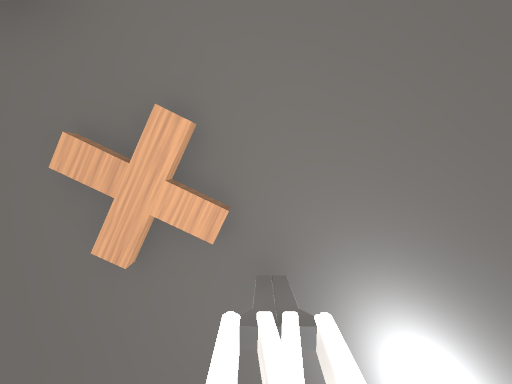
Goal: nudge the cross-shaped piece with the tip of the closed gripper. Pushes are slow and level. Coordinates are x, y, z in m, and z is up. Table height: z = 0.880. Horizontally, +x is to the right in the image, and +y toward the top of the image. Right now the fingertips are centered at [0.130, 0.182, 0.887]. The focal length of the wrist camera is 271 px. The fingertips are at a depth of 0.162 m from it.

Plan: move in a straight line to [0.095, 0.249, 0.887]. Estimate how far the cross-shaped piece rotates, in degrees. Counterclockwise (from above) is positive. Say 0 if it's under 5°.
29

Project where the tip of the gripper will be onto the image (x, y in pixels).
[209, 171]

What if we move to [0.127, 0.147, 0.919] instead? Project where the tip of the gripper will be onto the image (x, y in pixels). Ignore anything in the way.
[268, 380]

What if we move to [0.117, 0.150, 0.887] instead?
[249, 333]

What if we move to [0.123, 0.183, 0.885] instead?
[259, 281]

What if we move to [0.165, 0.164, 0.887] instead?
[327, 312]

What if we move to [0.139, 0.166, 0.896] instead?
[286, 317]
